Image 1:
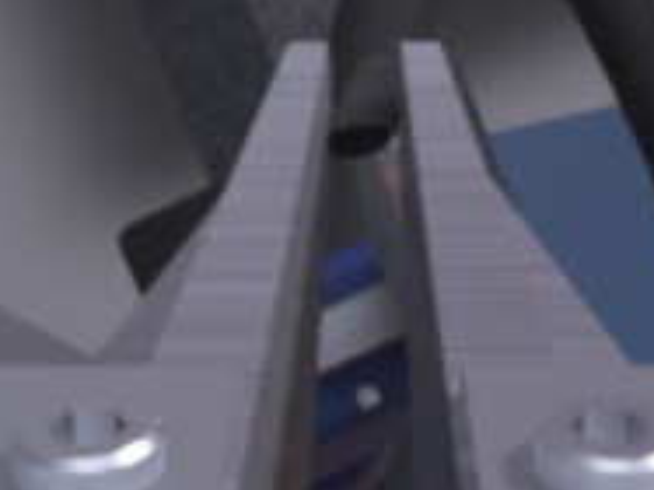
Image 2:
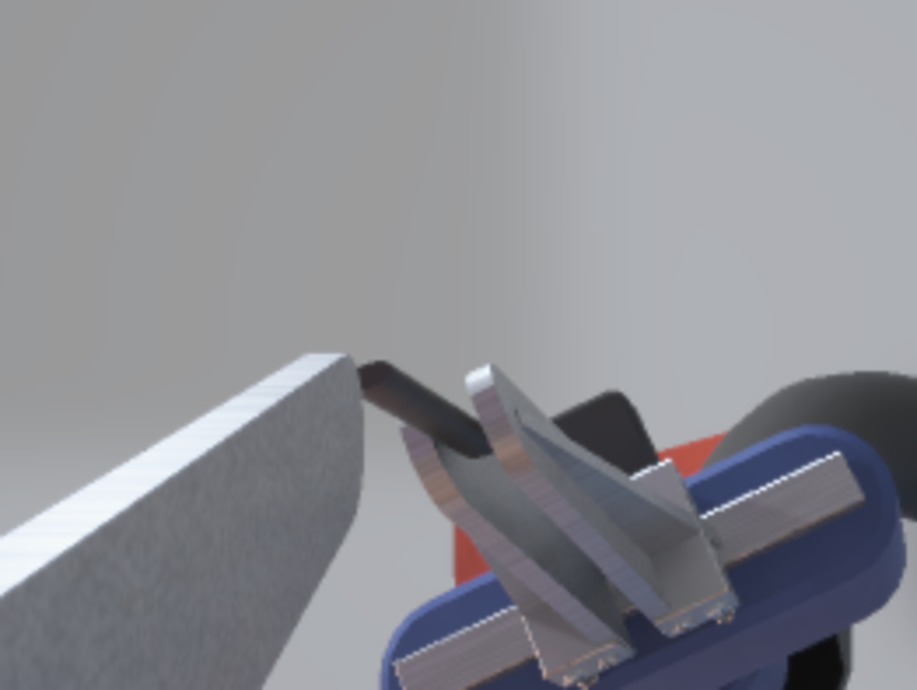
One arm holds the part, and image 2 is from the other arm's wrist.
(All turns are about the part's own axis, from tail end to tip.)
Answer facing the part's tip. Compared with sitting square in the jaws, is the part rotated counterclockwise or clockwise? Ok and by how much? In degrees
10 degrees clockwise

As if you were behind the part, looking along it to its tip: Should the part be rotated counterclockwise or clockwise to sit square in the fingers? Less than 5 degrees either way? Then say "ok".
Clockwise

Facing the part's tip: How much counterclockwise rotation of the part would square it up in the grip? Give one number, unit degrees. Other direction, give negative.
+10
